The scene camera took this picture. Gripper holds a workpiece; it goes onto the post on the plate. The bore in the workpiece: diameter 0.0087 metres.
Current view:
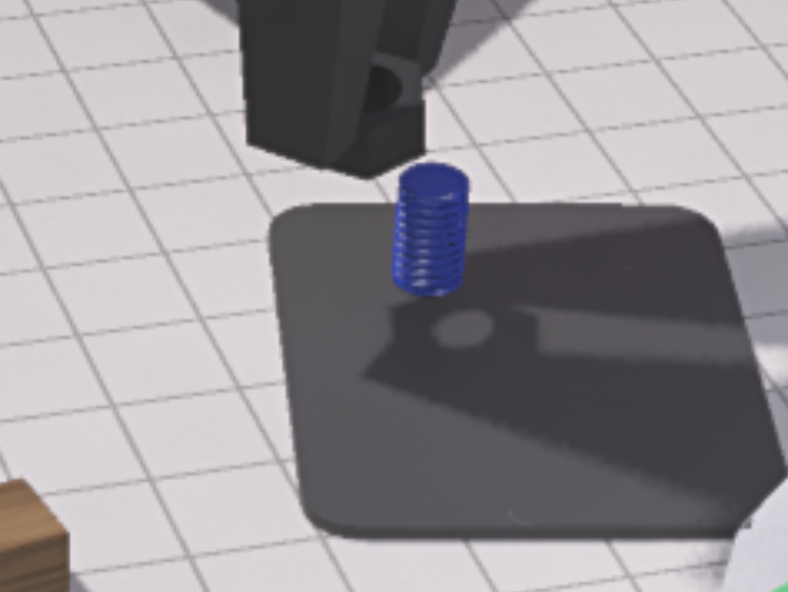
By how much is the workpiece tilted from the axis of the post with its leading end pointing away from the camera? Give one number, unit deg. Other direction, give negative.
8
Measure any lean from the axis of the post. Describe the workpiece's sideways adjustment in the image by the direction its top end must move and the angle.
Right, 4°
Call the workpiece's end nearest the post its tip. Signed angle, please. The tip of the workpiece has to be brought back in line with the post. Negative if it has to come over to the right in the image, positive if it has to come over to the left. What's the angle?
4°
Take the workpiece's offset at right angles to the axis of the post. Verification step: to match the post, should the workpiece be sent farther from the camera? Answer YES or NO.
YES
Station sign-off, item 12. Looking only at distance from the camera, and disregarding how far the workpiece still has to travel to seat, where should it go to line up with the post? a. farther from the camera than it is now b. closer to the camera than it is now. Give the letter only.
a
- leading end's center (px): (362,140)
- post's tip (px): (434,179)
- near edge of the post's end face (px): (433,197)
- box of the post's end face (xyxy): [399, 160, 470, 197]
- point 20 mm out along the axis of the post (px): (447,15)
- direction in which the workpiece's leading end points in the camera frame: [0.06, 0.74, 0.67]
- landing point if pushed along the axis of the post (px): (357,213)
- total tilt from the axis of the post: 9°
